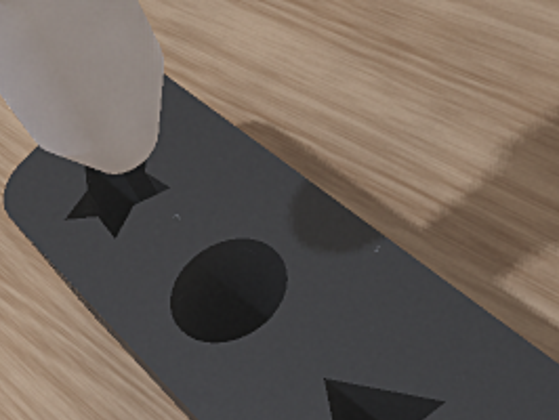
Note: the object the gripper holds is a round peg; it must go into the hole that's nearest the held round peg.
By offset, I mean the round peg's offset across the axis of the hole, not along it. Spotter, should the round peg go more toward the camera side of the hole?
No

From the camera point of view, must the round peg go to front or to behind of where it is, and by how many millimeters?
To behind, 3.4 mm

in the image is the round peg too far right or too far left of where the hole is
too far left

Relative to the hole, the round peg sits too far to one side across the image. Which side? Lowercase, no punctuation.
left

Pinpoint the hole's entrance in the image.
[226, 290]

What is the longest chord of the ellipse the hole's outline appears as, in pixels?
124 px

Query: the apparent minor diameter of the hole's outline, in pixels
95 px

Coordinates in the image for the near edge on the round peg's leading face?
[137, 165]

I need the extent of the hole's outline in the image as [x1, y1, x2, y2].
[170, 238, 287, 342]

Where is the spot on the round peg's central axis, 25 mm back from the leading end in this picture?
[51, 22]

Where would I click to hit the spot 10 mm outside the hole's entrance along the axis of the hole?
[211, 263]

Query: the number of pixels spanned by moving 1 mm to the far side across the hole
4.3

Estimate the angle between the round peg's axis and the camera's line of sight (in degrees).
44.1 degrees

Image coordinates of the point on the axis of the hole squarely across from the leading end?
[129, 120]

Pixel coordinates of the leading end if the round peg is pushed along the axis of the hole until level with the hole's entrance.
[223, 309]
